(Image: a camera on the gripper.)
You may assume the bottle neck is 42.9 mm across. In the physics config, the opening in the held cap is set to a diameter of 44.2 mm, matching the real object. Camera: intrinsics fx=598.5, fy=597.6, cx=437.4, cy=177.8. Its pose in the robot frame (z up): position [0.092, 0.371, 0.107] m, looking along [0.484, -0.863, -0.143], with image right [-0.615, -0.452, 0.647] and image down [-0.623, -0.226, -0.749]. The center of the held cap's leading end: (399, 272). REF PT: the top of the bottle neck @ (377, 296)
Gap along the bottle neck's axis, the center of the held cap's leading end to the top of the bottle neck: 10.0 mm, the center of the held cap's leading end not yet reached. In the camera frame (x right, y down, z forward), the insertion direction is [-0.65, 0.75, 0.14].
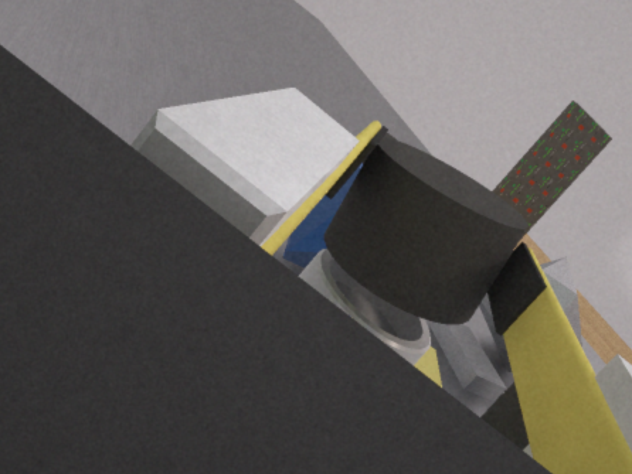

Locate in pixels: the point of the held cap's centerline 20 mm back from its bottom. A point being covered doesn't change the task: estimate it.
(433, 214)
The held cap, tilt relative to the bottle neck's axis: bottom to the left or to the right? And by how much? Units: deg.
10° right
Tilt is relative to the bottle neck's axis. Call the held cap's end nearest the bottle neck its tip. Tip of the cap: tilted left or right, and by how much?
Right by 10°
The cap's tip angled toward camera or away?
away
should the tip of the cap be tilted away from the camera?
no
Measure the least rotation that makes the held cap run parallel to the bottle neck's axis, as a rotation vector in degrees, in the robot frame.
[7, -8, 0]
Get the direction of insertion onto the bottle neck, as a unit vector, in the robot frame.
[0.00, 0.00, -1.00]
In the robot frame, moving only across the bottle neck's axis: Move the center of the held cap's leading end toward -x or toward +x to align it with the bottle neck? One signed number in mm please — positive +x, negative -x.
0
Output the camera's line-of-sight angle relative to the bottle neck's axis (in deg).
70
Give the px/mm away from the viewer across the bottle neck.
1.2
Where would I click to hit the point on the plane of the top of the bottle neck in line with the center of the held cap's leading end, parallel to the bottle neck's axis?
(377, 296)
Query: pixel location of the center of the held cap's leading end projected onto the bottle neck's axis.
(398, 271)
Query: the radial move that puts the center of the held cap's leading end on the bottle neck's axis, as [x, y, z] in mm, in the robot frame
[0.2, 0.2, 0.0]
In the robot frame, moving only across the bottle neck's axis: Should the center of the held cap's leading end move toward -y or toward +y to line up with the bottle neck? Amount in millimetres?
0 mm
